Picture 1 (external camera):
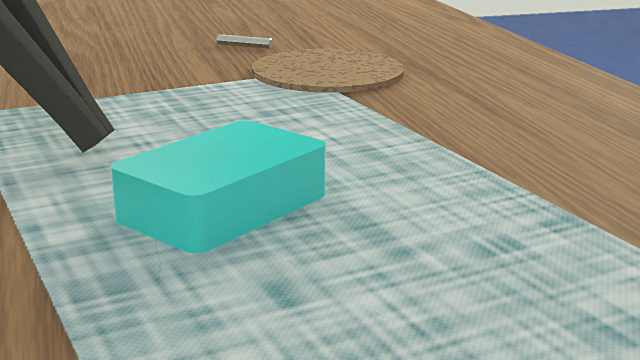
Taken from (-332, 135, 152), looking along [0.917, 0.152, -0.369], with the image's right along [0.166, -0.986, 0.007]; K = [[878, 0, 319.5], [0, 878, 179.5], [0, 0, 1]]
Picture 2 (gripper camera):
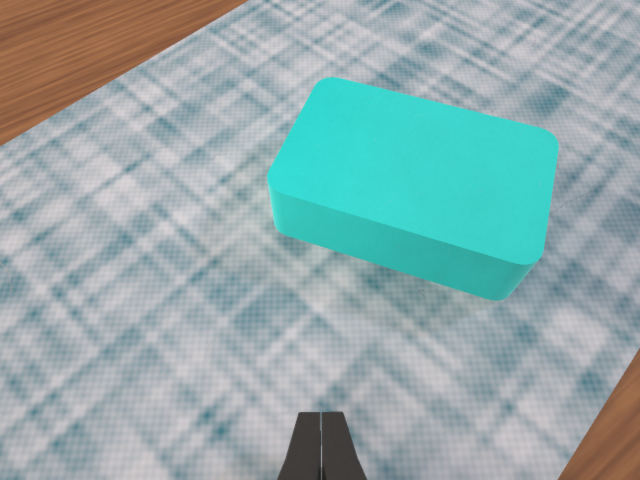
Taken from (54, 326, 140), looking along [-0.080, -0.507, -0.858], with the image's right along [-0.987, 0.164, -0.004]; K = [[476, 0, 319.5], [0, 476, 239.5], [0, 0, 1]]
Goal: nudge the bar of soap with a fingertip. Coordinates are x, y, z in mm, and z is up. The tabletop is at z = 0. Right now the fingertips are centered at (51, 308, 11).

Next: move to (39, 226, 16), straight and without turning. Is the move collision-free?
No.
